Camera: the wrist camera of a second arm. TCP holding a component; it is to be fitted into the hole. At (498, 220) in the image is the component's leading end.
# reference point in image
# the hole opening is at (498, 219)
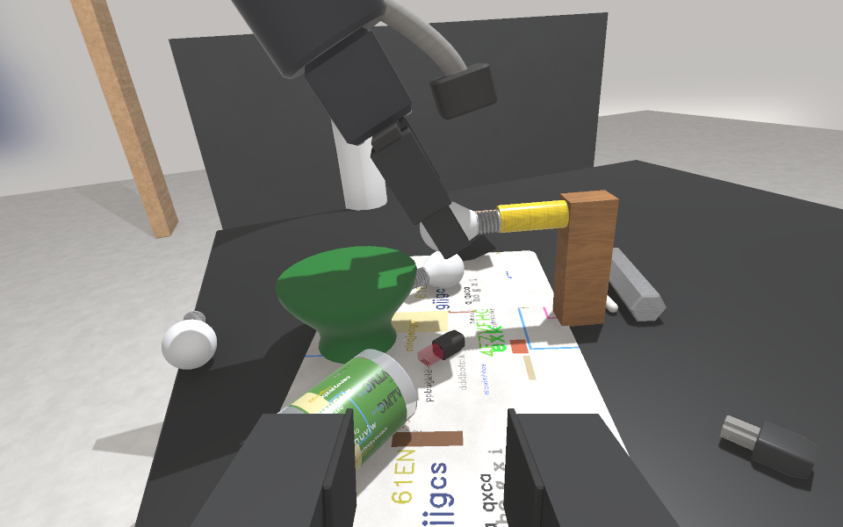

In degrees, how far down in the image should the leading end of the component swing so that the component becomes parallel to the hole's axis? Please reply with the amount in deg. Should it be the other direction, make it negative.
1

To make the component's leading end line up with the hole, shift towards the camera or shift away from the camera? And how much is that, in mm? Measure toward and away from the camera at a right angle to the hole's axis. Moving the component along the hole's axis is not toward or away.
Unclear from this view: somewhere between 5.0 mm towards and 12.0 mm away. A closer look or another angle would help.

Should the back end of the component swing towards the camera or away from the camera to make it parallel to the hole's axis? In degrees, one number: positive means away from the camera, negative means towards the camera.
2

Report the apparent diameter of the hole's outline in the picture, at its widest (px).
24

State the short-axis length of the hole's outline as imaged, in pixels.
4

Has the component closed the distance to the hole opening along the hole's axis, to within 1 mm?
yes

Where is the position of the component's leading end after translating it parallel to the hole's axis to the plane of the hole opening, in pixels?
(499, 220)
